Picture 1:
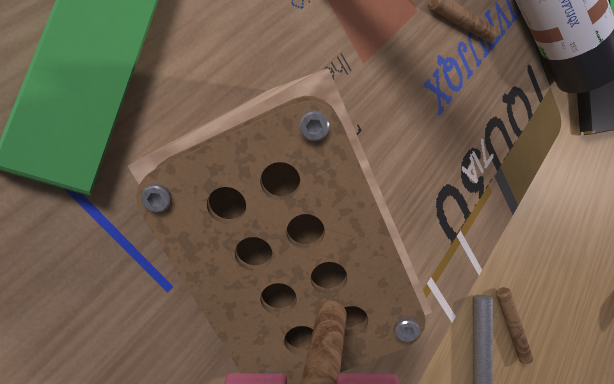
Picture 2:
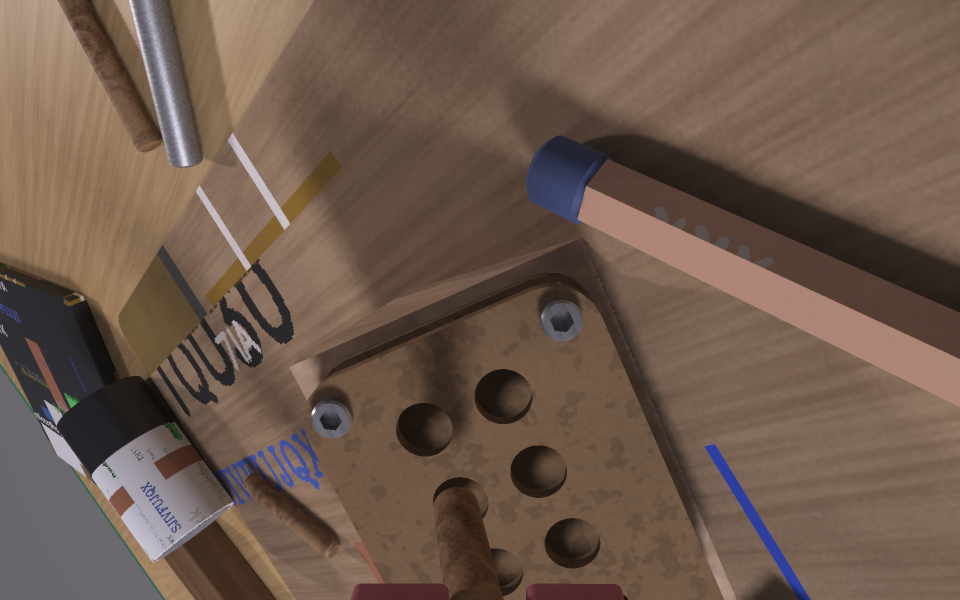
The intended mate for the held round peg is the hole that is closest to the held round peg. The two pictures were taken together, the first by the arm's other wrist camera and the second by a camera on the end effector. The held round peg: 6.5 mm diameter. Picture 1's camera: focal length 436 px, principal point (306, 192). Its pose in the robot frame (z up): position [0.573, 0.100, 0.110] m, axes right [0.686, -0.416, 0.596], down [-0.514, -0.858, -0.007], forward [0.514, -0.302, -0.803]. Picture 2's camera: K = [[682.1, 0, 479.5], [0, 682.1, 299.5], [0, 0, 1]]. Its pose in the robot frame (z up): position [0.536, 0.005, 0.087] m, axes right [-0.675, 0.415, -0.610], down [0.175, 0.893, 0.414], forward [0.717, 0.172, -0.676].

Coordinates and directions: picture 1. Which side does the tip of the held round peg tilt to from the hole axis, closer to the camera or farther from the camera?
farther
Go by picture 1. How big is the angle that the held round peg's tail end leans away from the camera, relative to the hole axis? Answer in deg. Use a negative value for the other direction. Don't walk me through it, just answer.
-2
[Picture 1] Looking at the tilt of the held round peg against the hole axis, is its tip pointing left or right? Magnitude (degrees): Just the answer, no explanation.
10° right
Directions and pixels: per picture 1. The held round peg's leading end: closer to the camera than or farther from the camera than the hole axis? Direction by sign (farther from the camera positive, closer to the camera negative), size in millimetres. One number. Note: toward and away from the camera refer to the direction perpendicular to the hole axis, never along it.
3.9
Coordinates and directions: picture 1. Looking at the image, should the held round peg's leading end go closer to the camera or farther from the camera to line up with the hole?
closer
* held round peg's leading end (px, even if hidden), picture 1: (332, 311)
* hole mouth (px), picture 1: (328, 278)
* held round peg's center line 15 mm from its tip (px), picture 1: (324, 356)
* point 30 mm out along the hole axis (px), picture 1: (341, 367)
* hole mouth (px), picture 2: (460, 503)
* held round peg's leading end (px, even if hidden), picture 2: (455, 504)
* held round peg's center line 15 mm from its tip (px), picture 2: (467, 566)
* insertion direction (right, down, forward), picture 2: [0.04, -0.21, 0.98]
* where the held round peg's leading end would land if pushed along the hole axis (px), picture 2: (458, 479)
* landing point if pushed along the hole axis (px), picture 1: (329, 292)
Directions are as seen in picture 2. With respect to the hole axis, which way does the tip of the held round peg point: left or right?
left
